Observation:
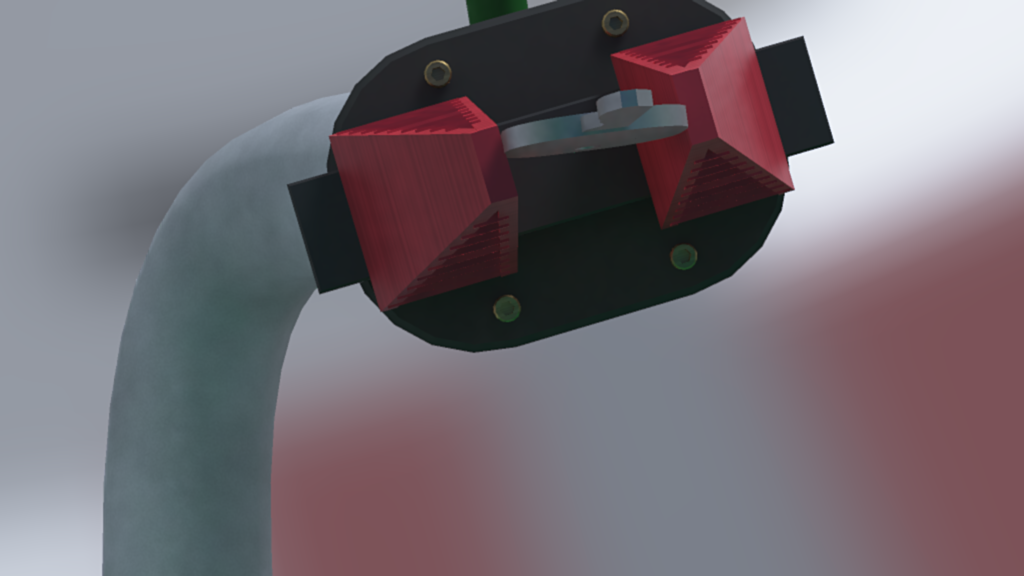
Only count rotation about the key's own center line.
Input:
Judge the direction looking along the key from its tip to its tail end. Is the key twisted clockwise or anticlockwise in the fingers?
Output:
Clockwise
